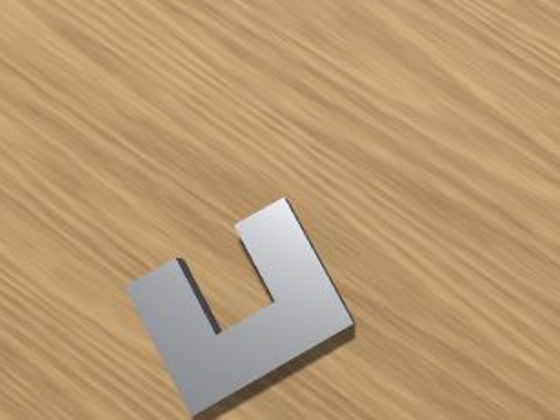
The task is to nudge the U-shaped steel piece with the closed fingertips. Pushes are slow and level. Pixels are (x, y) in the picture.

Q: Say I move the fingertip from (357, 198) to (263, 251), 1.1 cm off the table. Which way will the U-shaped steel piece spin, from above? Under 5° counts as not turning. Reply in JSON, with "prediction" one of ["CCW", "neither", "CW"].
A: {"prediction": "CCW"}

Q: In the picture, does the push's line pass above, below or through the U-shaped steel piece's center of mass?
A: Above it
